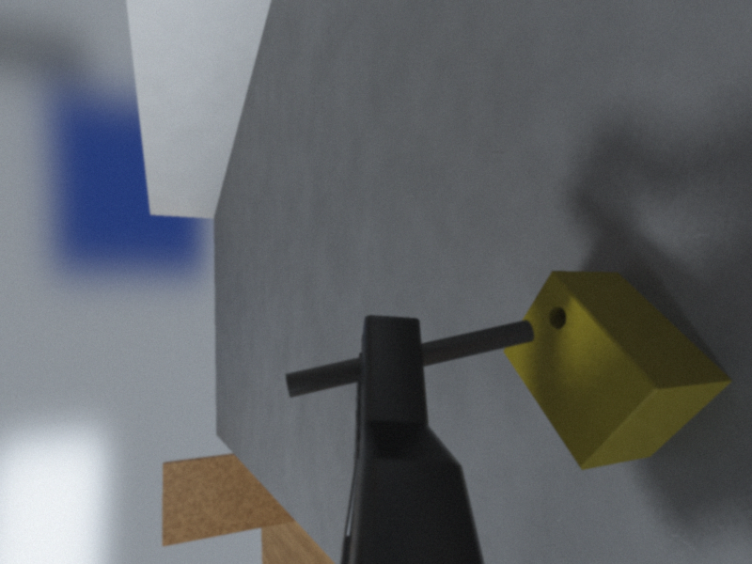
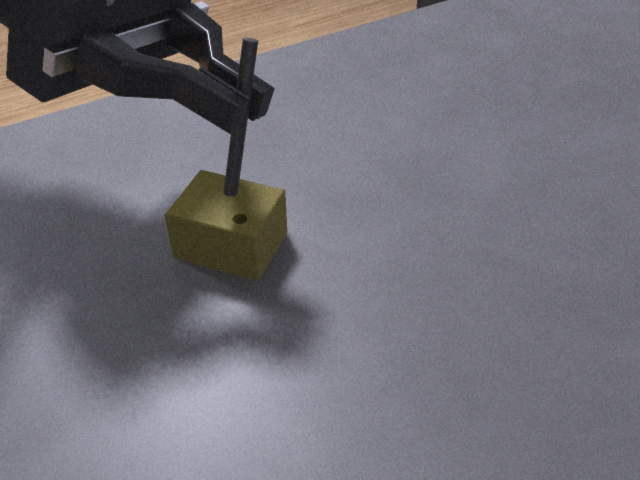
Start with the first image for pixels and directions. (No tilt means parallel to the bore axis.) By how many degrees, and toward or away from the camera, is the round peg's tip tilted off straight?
16.6 degrees, toward the camera.
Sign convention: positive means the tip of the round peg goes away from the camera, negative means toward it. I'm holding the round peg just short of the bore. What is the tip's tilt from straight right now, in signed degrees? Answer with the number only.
-16.6
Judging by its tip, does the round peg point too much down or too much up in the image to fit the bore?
up
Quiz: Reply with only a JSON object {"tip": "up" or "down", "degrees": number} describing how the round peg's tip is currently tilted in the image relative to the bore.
{"tip": "up", "degrees": 10.4}
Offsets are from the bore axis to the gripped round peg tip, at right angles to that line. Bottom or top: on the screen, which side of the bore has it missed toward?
bottom
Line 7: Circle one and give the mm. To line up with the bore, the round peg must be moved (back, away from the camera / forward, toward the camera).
Back, away from the camera, 2.2 mm
